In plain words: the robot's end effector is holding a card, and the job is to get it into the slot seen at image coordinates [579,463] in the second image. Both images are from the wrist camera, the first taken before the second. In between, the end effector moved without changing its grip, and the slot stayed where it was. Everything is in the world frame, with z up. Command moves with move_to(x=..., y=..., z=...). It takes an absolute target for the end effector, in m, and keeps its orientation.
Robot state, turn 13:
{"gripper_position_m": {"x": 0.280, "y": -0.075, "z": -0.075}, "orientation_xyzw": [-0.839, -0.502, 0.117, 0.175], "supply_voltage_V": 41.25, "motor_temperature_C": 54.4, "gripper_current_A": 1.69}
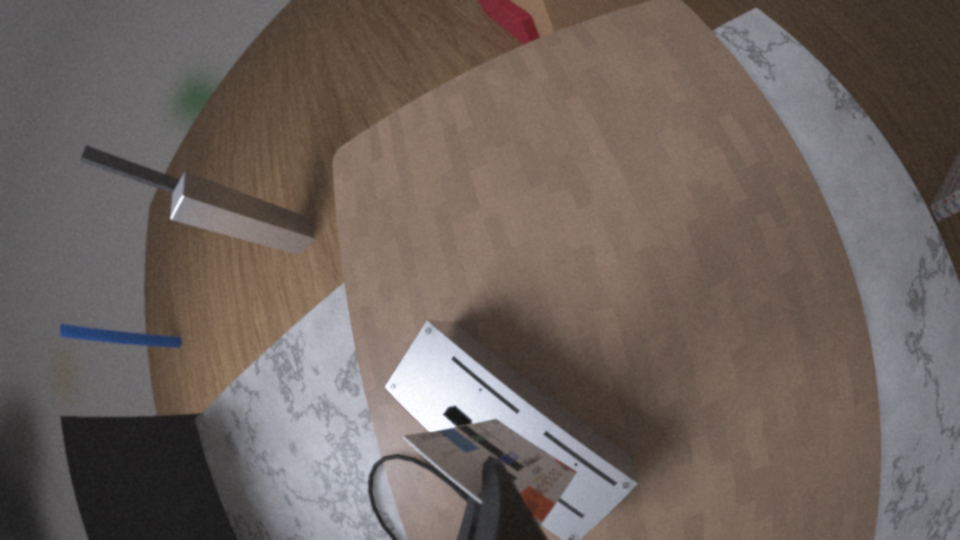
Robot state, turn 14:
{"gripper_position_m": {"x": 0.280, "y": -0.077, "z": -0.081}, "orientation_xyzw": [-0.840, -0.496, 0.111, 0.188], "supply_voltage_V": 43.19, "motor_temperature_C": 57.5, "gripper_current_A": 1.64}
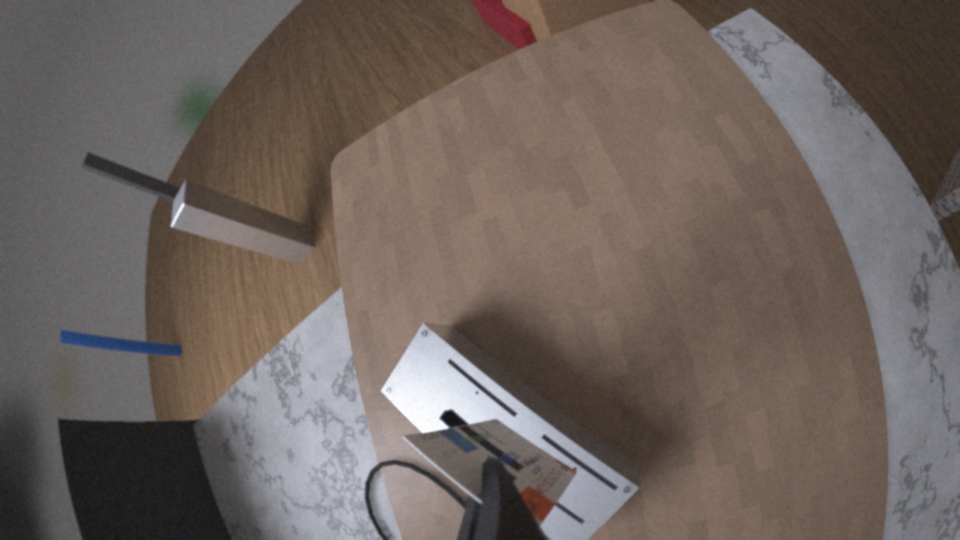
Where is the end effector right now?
{"x": 0.280, "y": -0.077, "z": -0.081}
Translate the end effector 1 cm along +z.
move_to(x=0.280, y=-0.077, z=-0.071)
